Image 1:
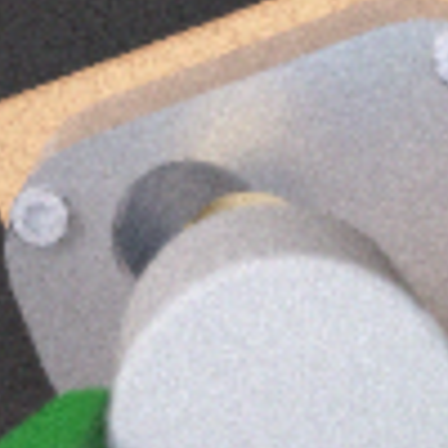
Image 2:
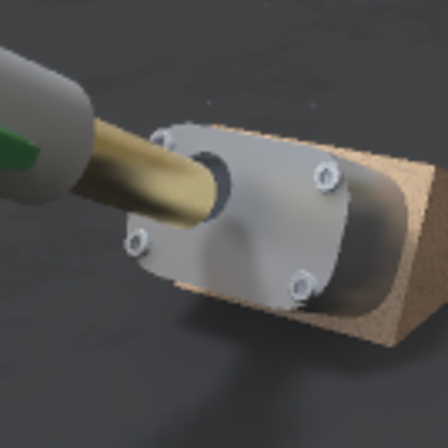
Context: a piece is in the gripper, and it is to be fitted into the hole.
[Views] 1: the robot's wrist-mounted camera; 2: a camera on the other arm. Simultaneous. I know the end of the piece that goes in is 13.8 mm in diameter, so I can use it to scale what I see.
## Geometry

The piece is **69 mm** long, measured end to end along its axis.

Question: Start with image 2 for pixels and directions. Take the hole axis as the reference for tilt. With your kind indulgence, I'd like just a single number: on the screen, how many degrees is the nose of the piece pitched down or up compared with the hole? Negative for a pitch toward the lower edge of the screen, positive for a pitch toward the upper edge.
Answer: -3.9°
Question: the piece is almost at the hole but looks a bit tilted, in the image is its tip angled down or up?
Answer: its tip is angled down.
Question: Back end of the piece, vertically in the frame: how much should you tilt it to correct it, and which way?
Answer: 3.9°, down
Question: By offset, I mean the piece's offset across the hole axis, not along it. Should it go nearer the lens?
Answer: No
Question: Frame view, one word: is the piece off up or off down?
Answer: down
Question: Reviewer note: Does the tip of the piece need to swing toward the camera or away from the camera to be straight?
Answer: The tip needs to swing 3.5° toward the camera.
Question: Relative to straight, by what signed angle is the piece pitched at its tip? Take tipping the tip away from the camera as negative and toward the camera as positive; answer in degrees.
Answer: -3.5°
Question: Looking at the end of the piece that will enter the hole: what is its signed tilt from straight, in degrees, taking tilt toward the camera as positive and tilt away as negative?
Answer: -3.5°
